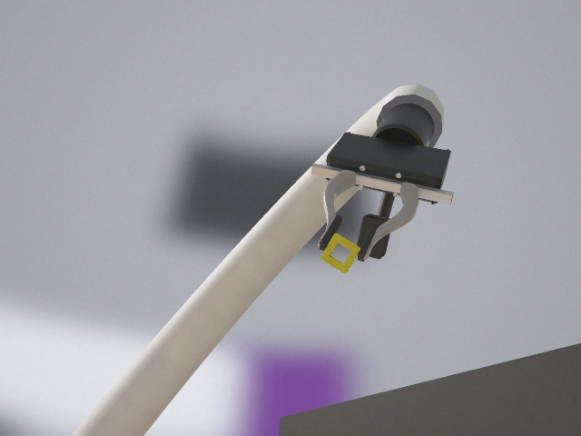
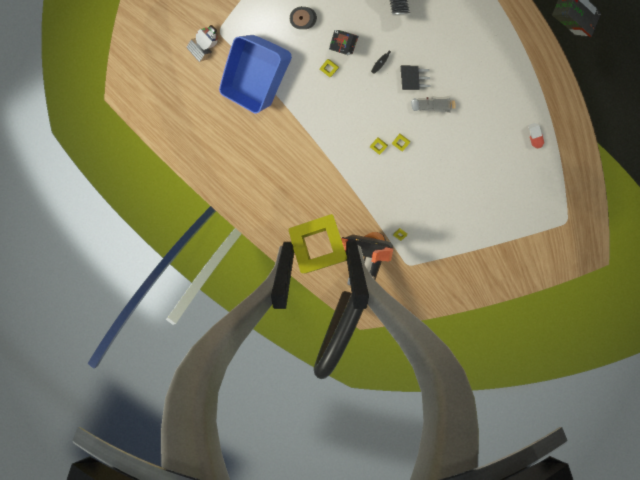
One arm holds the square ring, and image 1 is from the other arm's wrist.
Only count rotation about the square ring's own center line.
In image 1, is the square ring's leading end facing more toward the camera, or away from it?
toward

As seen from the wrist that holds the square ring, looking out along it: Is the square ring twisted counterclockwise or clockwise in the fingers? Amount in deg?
counterclockwise, 17 deg

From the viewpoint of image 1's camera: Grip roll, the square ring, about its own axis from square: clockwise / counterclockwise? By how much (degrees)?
clockwise, 17 deg

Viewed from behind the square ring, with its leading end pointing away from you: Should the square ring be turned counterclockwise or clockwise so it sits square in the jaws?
clockwise
